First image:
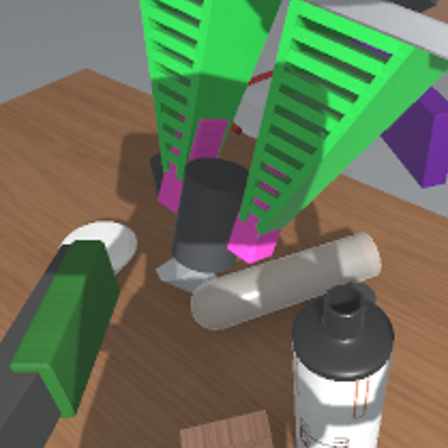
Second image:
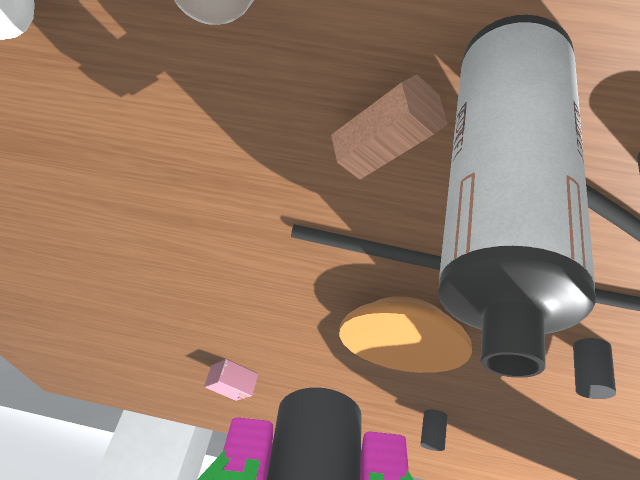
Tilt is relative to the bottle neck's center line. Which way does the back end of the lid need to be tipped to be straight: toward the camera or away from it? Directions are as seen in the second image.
The back end needs to be tipped away from the camera.
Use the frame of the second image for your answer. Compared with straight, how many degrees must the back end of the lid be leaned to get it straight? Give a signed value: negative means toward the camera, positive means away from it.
+17°
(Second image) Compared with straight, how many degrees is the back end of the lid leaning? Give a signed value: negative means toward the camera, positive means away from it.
-17°
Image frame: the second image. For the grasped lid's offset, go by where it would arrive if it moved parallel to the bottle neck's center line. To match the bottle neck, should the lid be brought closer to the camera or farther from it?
Closer
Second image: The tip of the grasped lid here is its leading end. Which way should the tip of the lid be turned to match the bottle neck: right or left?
Right
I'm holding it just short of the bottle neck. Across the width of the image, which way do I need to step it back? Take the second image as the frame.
To the right.
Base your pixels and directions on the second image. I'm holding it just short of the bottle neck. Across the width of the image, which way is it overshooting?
To the left.
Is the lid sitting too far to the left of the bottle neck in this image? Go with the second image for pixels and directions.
Yes
